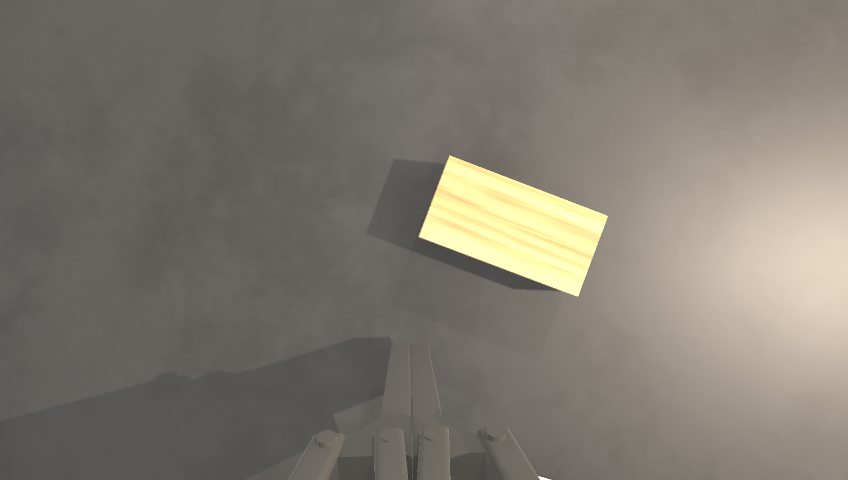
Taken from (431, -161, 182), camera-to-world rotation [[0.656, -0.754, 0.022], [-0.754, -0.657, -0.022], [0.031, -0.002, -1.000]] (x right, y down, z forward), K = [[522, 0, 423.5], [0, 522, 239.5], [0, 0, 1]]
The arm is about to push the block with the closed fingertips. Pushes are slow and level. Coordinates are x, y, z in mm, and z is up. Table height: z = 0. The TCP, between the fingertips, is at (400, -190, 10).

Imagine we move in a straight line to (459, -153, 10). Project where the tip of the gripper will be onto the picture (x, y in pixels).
(443, 158)

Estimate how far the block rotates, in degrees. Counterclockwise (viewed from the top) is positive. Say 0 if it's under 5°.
-48
